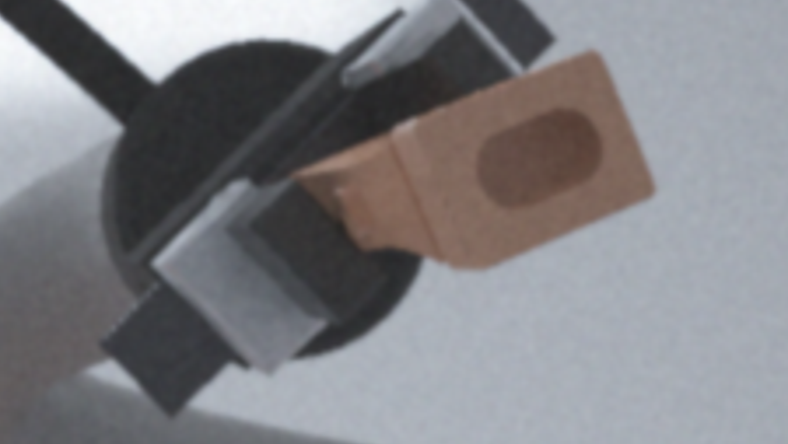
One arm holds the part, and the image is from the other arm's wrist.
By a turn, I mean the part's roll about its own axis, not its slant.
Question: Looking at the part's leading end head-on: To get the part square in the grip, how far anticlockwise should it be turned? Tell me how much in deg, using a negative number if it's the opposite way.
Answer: 19.9

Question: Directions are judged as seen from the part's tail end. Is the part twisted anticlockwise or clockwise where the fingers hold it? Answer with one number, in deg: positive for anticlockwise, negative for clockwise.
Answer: 19.9

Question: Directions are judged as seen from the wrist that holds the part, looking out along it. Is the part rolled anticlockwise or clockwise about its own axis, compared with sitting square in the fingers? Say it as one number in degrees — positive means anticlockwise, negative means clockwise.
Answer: 19.9
